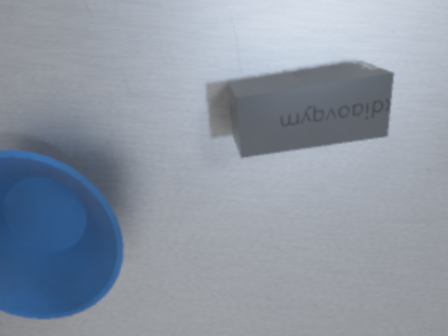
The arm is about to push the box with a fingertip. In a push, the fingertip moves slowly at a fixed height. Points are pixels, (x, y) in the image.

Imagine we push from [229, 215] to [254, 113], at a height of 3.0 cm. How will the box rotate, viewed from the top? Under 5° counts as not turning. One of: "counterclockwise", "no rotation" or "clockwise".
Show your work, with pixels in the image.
In the image, it goes mostly up.
The center of mass is at [302, 107]. Projected to the push's height, it's at [307, 111].
The push's line passes left of the center of mass.
Pushing up, left of the center of mass, turns it clockwise.
Answer: clockwise
